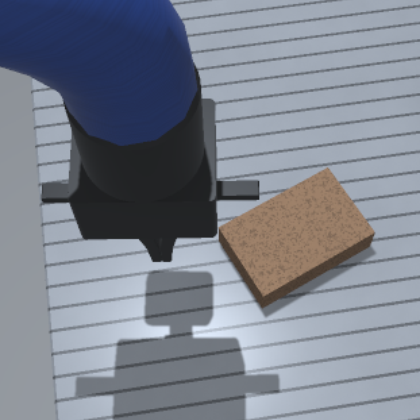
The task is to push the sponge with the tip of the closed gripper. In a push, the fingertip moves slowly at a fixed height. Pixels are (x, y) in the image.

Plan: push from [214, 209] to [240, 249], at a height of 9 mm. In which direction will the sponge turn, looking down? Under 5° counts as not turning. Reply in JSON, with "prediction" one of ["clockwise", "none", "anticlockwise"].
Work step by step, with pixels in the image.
In the image, it goes mostly down.
The center of mass is at [295, 237].
The push's line passes left of the center of mass.
Pushing down, left of the center of mass, turns it counterclockwise.
Answer: {"prediction": "anticlockwise"}
